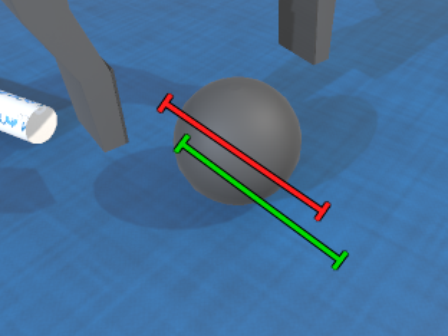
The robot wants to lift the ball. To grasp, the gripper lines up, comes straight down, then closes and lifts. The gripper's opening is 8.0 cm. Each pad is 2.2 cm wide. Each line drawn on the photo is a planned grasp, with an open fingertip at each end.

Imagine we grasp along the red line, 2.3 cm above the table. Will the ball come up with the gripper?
Yes.
